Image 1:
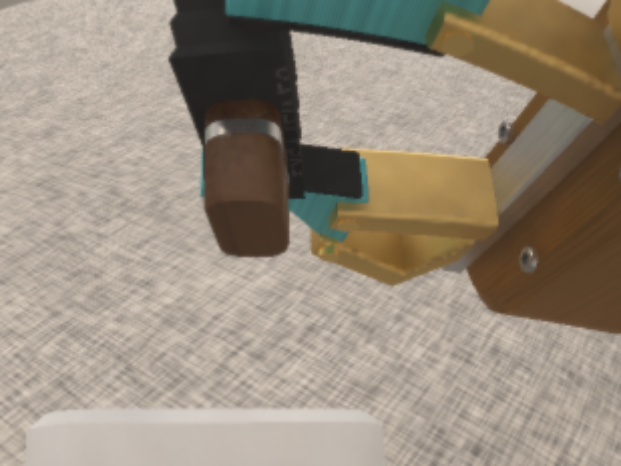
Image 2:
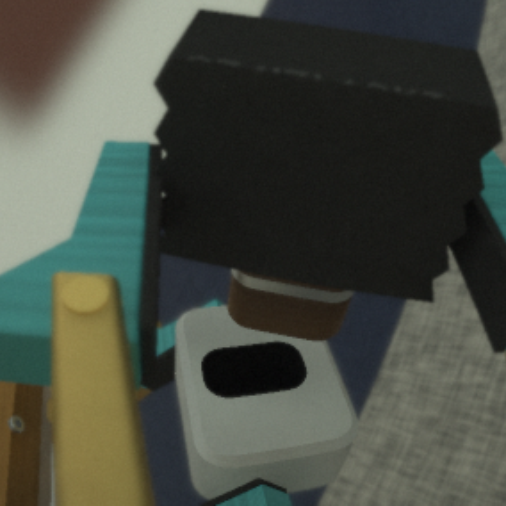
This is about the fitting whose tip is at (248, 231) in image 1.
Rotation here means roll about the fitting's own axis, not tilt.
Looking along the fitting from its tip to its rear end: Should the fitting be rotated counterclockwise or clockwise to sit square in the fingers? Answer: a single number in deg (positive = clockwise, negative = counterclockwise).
16

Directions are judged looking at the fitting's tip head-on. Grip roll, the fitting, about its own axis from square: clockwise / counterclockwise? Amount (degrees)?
16° counterclockwise

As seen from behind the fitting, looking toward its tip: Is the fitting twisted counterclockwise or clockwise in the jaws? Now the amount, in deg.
16° clockwise

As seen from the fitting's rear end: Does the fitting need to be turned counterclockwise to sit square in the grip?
yes
